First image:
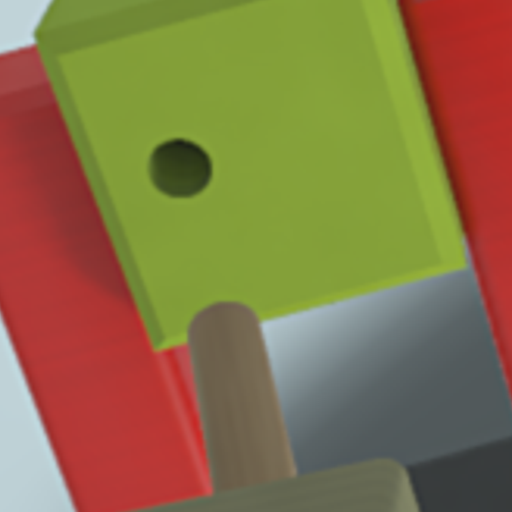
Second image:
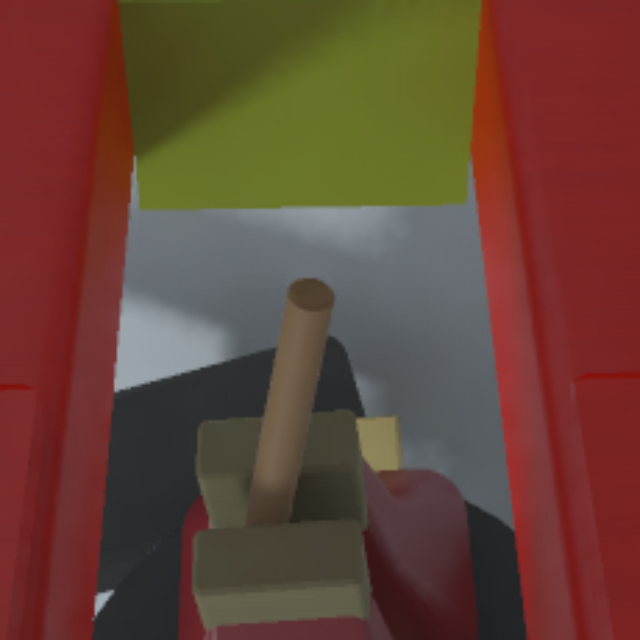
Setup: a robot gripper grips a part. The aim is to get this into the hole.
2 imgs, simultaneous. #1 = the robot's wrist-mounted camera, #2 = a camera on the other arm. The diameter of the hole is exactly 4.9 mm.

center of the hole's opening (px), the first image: (179, 168)
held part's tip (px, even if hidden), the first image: (223, 328)
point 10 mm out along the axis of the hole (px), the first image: (164, 226)
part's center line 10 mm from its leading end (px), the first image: (243, 424)
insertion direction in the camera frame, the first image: [-0.07, -0.36, 0.93]
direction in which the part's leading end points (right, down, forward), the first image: [-0.25, -0.43, 0.87]
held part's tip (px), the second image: (312, 290)
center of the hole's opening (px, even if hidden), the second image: (365, 91)
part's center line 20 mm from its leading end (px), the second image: (283, 438)
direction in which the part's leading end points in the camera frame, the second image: [0.15, -0.86, -0.48]
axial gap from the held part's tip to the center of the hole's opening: 24 mm
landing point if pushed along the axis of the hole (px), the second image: (310, 106)
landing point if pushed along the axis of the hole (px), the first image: (249, 171)
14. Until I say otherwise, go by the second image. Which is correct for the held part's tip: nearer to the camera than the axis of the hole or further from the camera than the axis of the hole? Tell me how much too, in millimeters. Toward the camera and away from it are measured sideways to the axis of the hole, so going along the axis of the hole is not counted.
2 mm nearer
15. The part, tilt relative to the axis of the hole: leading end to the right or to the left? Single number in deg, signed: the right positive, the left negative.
9
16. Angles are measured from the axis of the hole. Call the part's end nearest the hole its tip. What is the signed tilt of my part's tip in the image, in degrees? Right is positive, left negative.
9°
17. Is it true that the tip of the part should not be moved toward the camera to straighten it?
No
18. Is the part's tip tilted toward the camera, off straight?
No.
